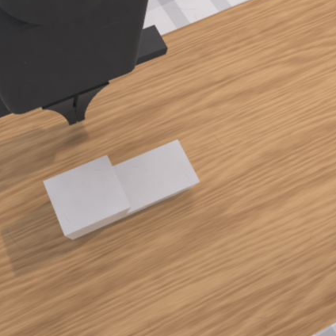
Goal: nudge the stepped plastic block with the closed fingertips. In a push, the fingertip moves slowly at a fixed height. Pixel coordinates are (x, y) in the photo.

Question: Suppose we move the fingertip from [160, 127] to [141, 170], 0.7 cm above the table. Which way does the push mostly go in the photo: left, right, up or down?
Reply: down

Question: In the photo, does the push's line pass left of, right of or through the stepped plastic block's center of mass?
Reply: Right of it

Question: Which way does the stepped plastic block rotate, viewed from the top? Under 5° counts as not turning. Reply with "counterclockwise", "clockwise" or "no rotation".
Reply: clockwise
